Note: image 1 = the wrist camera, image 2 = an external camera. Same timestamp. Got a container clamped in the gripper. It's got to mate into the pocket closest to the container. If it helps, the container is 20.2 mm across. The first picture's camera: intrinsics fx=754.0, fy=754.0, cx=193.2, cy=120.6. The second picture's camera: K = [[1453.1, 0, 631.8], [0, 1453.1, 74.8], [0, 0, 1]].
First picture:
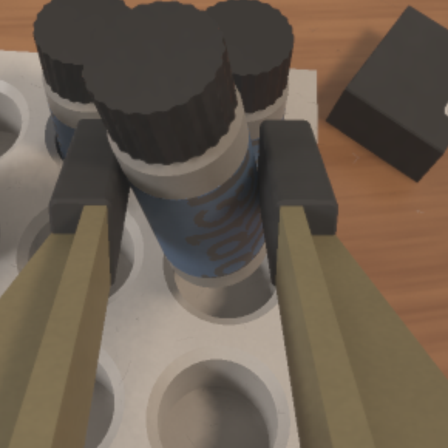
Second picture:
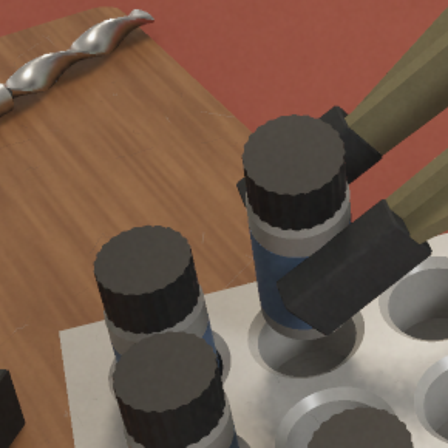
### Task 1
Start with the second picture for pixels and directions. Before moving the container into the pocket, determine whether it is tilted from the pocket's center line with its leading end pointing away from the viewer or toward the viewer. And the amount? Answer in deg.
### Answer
away, 10°
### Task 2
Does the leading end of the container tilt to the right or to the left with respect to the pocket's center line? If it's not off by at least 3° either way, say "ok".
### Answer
ok
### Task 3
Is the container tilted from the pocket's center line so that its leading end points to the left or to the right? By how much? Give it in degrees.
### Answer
left, 1°
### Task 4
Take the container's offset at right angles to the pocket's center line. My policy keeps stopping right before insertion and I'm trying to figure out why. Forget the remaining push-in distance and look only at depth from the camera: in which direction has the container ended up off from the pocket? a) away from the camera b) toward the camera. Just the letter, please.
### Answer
b
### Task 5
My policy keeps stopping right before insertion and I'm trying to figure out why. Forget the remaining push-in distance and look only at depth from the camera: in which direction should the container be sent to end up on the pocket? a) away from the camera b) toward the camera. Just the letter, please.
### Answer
a
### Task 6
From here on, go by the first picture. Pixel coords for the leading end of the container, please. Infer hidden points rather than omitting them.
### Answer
[218, 241]
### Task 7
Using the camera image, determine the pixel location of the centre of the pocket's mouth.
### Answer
[227, 262]
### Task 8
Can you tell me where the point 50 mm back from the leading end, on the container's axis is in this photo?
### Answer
[161, 79]
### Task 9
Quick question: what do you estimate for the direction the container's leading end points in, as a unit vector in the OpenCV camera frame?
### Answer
[0.18, 0.57, 0.80]
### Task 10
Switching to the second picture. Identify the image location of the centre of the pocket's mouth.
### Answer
[306, 332]
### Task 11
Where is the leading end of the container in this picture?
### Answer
[308, 303]
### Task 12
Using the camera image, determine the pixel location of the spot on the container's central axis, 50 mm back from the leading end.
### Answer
[295, 170]
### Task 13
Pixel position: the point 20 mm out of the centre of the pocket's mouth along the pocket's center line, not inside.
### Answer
[297, 272]
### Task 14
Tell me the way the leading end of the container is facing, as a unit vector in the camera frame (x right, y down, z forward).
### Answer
[-0.12, 0.64, 0.76]
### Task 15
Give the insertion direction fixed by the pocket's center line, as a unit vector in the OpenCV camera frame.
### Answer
[-0.05, 0.76, 0.65]
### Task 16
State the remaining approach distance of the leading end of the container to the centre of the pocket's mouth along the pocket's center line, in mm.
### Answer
12 mm
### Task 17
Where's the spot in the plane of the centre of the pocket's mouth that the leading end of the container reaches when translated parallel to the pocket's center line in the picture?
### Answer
[313, 337]
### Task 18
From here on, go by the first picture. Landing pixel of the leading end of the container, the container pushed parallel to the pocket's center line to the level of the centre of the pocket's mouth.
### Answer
[216, 266]
